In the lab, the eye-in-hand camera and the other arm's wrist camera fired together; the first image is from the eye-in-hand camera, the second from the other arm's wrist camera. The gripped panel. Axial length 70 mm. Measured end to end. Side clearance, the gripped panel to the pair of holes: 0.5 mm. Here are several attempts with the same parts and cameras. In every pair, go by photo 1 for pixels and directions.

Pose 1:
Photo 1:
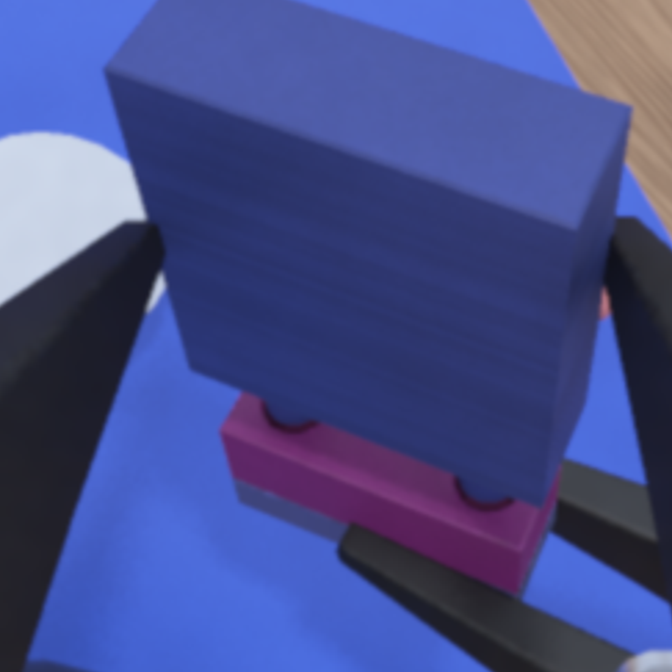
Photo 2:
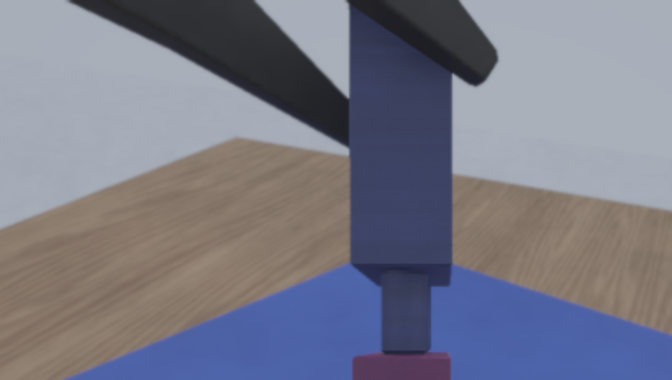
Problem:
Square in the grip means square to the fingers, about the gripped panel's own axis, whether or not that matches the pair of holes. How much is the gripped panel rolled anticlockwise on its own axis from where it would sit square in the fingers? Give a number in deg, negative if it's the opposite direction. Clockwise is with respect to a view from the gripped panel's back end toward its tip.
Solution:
-24

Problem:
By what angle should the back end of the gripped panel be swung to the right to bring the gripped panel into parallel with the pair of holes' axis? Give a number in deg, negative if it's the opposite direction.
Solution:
0

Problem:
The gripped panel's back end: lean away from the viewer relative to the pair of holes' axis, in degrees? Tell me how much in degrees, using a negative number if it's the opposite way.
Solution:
0
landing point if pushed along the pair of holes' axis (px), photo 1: (390, 439)

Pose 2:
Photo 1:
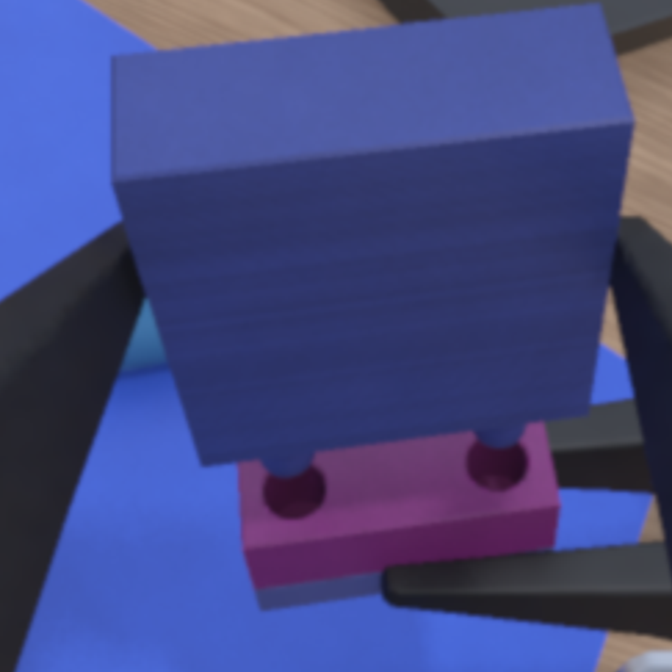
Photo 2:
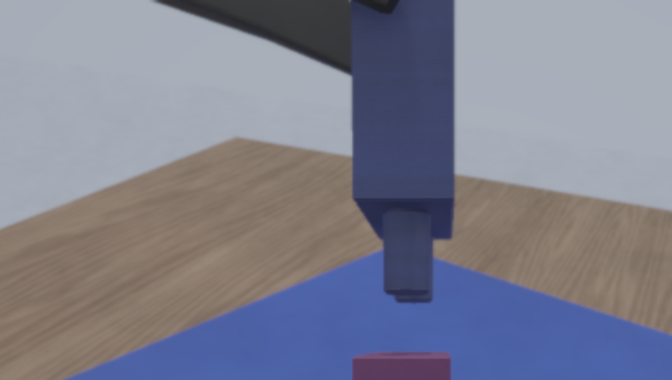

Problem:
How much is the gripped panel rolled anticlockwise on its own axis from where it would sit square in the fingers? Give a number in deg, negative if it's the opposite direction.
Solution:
8

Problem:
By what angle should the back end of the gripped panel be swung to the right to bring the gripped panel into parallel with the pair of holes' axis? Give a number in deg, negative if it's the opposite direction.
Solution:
0

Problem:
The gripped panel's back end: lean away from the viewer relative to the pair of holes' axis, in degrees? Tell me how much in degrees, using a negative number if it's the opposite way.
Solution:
0
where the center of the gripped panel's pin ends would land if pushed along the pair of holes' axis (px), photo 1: (396, 471)

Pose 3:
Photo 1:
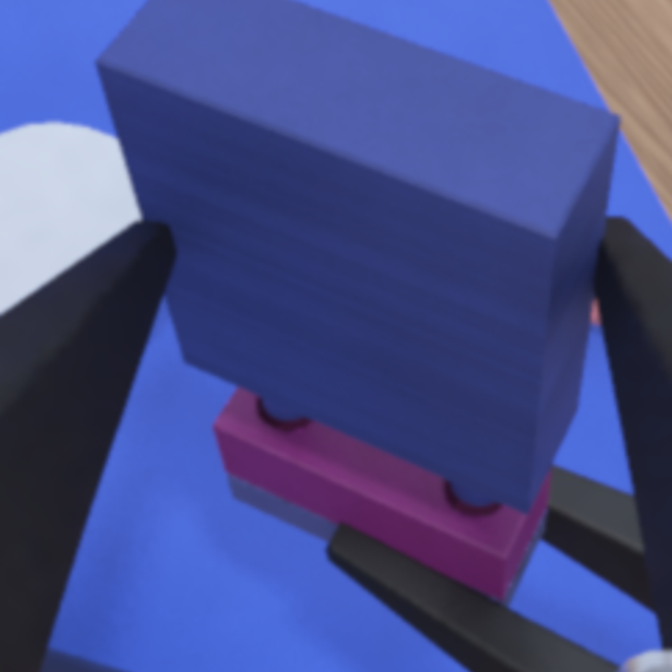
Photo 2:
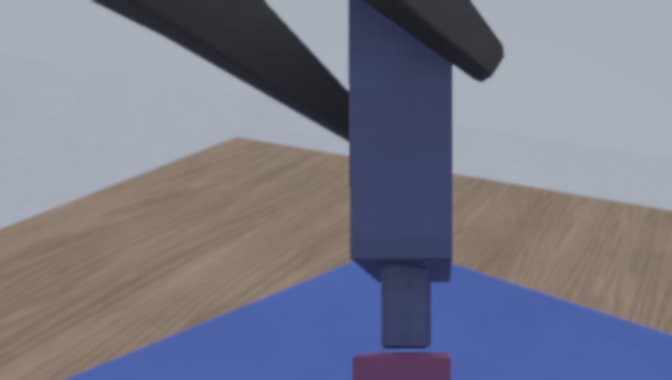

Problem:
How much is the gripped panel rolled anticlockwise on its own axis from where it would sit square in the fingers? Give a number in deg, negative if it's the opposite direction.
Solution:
-26

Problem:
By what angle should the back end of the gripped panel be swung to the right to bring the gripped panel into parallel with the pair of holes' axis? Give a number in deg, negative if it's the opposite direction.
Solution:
0

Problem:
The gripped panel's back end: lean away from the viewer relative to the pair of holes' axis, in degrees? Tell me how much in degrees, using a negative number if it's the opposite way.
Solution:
0
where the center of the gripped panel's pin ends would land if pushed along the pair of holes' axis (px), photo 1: (383, 441)
